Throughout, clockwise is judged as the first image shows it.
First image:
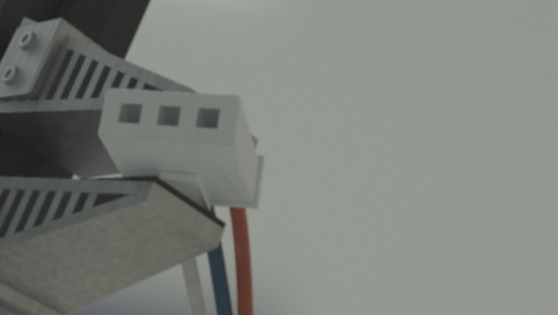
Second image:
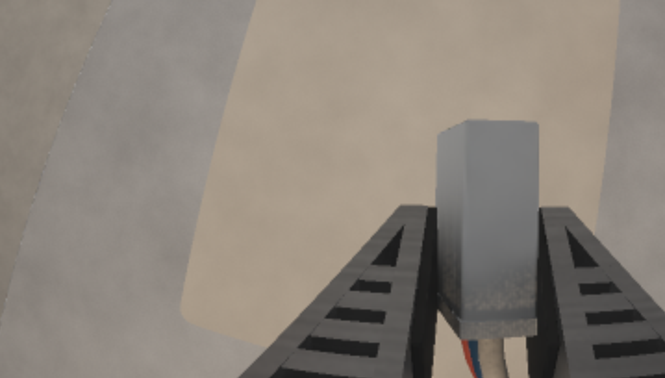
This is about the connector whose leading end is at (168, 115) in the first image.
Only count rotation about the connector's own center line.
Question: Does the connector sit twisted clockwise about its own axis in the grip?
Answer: no
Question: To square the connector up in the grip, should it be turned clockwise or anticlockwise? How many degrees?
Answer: 12.2 degrees clockwise
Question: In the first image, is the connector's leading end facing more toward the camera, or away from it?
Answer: toward
